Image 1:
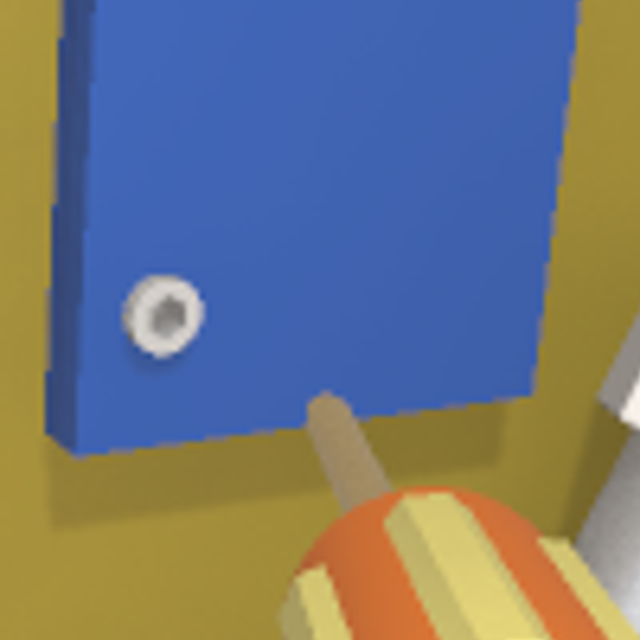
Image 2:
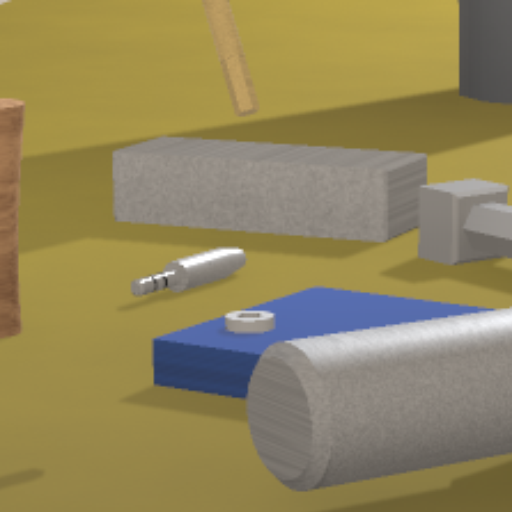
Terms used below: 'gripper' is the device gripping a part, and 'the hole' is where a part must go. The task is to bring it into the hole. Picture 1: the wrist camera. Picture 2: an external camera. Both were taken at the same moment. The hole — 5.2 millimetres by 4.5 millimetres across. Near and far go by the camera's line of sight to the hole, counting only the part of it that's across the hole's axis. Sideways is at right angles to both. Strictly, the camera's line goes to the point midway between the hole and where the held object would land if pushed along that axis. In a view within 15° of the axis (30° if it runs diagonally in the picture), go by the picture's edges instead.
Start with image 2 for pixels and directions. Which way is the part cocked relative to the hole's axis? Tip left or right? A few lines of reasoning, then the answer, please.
Tip at (248, 112)
10 mm back along its center line: (232, 59)
If it were straight, that would be at (247, 55)
The difference has a component of 14.7 px left
At about 5.66 px/mm, that's 14.7 / 5.66 = 2.6 mm
Its tail end leans asin(2.6 / 10) = 15° that way, so its tip points right
Answer: Right
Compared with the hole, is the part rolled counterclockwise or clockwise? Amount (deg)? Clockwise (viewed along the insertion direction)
Unclear from this view: somewhere between 24° clockwise and 18° counterclockwise. I'd look again from closer, or from another side.
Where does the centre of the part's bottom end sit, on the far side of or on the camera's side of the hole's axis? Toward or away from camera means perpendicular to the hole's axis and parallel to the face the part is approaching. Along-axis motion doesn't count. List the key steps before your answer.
Image 2: tip at (248, 112), hole at (249, 315)
Image 1: tip at (326, 413), hole at (167, 317)
Let g be the gap along the axis, d the offset away from image 2's camera, and s the offset to the right in image 2
s ≈ 0.3 mm
In image 2 it looks 36.0 mm out along the axis: 0.98 g + 0.22 d = 36.0
In image 1 it looks 18.7 mm out along the axis: 0.55 g - 0.79 d + 0.29 s = 18.7
Solving: g = 36.3 mm, d = 1.7 mm
Answer: Far side
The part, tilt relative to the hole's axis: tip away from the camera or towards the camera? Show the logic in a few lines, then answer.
If it were straight, the part would be seen about 82° from end-on
It's seen about 105° from end-on
Its tail end leans 105 - 82 = 23° away from the camera, so its tip points towards the camera
Answer: Towards
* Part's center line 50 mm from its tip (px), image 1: (379, 527)
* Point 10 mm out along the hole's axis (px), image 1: (208, 345)
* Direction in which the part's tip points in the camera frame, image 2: [0.28, 0.96, -0.09]
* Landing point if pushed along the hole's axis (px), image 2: (251, 313)
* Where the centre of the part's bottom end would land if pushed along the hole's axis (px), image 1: (162, 304)
